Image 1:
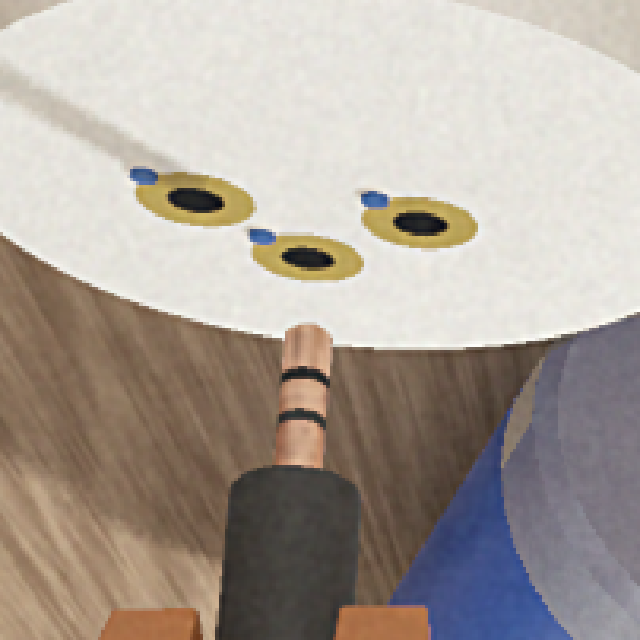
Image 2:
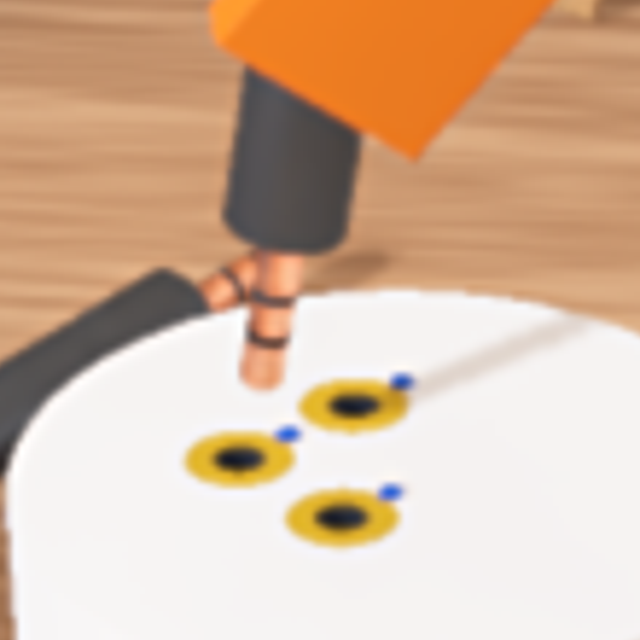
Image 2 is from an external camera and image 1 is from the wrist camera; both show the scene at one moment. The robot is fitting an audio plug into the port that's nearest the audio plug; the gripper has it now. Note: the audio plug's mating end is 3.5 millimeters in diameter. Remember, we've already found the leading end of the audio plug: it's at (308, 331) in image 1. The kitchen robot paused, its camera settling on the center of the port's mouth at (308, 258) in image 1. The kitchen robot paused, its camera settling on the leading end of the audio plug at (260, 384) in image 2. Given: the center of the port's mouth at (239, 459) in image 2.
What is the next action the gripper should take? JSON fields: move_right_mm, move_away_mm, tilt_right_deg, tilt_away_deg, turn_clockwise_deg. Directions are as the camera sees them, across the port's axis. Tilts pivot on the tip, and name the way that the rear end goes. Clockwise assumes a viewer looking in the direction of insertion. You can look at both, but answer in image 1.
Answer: {"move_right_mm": -0.6, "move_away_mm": 1.9, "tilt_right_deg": -1, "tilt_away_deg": 10, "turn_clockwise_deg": 0}
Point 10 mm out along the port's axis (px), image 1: (295, 380)
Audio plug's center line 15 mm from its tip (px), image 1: (294, 509)
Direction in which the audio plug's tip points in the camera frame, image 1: [-0.02, -0.87, 0.50]
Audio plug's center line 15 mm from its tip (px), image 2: (286, 211)
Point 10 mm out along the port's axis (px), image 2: (232, 342)
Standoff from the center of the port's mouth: 7 mm
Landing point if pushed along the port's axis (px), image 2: (264, 464)
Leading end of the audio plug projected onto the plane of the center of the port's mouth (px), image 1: (317, 248)
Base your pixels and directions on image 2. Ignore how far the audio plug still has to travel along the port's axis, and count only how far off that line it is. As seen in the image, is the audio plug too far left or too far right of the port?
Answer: Too far right
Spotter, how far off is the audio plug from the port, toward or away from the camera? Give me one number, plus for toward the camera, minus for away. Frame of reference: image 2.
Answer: +1 mm
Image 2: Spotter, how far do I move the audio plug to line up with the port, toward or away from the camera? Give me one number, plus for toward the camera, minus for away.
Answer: -1 mm
